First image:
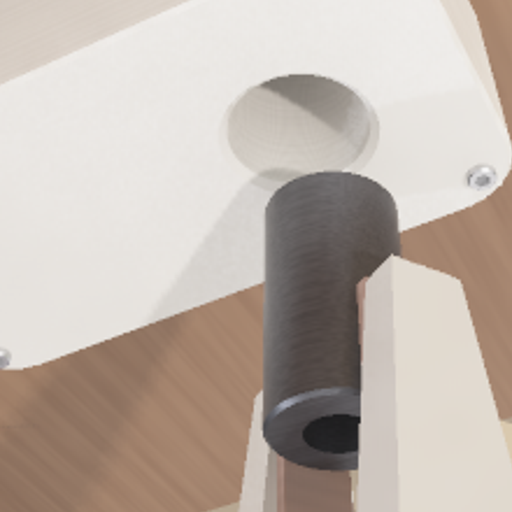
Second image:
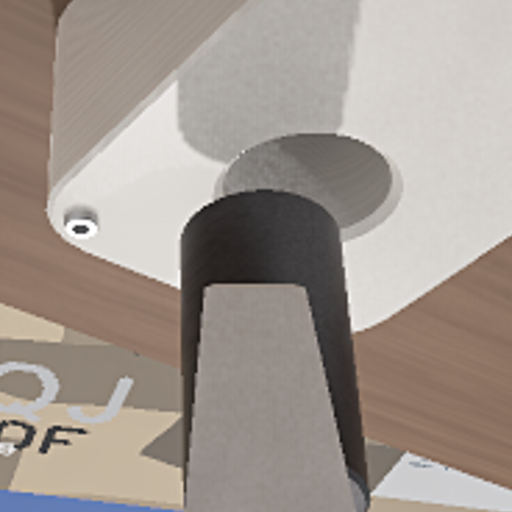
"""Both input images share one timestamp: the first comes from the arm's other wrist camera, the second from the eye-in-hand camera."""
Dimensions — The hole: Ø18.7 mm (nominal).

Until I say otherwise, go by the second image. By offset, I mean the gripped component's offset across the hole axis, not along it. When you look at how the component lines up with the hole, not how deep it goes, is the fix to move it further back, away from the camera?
Yes
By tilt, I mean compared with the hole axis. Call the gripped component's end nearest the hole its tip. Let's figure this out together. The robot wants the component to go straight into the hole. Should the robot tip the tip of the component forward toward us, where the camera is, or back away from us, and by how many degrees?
Forward toward us, 5 degrees.
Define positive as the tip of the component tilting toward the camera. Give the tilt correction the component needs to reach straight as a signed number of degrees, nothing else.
5
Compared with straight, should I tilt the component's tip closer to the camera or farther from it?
Closer to the camera.
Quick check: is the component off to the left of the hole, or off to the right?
It's off to the left.
